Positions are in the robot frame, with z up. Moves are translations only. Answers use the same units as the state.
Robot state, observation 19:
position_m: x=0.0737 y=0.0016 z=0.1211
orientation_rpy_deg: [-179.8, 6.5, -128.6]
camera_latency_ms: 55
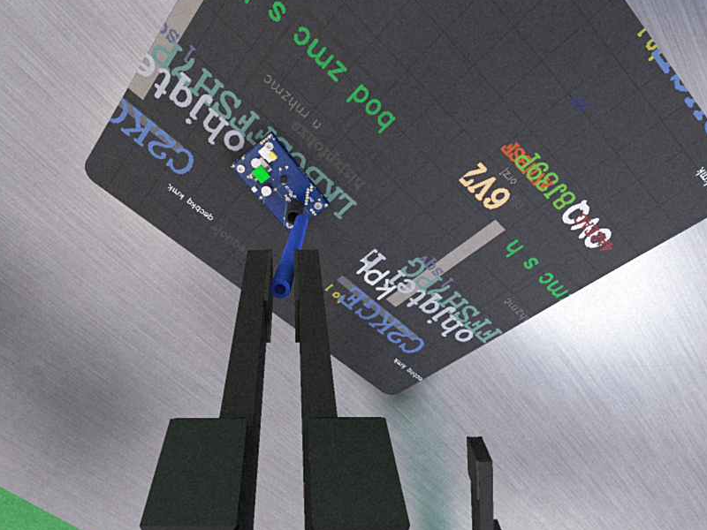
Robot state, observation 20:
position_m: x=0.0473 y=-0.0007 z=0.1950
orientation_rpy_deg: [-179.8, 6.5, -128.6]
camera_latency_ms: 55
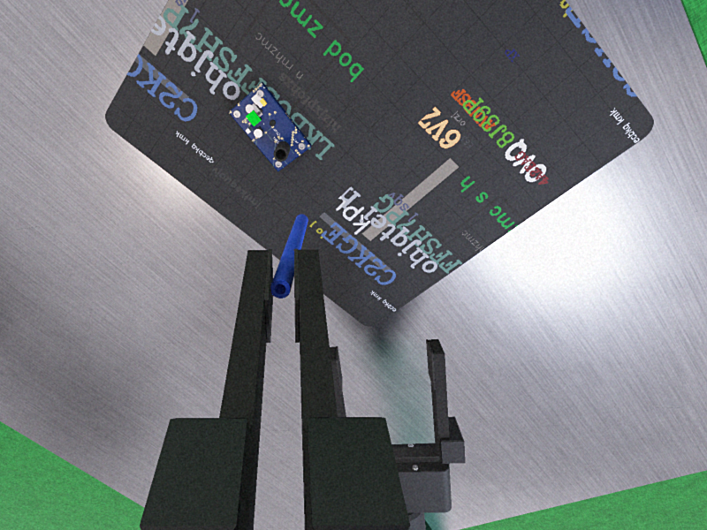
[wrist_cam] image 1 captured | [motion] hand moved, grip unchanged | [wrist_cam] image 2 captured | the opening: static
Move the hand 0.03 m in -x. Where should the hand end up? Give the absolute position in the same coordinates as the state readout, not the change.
x=0.0173 y=-0.0007 z=0.1950

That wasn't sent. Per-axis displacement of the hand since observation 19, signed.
x=-0.0264 y=-0.0023 z=0.0739
